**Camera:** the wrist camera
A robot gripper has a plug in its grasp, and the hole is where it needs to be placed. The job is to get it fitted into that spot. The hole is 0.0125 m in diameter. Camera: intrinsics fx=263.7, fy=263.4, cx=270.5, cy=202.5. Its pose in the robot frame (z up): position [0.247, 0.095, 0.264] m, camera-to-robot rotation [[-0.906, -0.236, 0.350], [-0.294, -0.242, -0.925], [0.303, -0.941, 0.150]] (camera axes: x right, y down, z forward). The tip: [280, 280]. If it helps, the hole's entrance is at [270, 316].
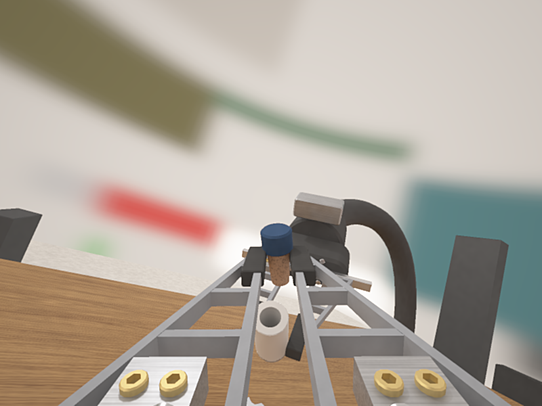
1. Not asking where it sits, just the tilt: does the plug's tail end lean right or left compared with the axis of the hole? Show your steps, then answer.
Tip at [280, 280]
30 mm back along its center line: [276, 233]
If it were straight, that would be at [280, 243]
The difference has a component of 3.6 px left
At about 1.96 px/mm, that's 3.6 / 1.96 = 1.8 mm
Its tail end leans asin(1.8 / 30) = 3° that way, so its tip points right
Answer: Left
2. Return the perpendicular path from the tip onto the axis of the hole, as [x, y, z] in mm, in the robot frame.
[0.9, 8.5, -10.0]
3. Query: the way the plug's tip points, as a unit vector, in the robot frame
[-0.17, -0.59, -0.79]
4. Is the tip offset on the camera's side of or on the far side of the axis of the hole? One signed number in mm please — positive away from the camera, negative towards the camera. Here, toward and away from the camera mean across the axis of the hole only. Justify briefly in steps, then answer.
Tip at [280, 280], hole at [270, 316]
Gap along the axis ≈ 18.1 mm
Pushed straight in, it lands at [280, 298]
Its miss has a component of 17.9 px away from the camera
Scale that way ≈ 1.56 px/mm
Offset = 17.9 / 1.56 = 11.5 mm
Answer: 11.5
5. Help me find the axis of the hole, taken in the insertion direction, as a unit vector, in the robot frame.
[0.00, -0.76, -0.65]
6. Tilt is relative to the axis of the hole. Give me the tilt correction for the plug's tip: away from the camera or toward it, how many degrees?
Away from the camera, 16°
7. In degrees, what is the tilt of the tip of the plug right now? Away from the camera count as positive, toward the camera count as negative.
-16°
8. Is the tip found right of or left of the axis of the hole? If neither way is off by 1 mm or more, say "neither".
Right
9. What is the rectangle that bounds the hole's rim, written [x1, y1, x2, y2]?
[259, 306, 281, 327]
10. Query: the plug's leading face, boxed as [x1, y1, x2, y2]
[271, 274, 289, 286]
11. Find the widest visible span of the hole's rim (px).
22 px
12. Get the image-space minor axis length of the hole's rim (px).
21 px
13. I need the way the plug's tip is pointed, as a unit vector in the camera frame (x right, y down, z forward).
[0.09, 0.93, 0.36]
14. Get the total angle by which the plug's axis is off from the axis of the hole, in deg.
16°
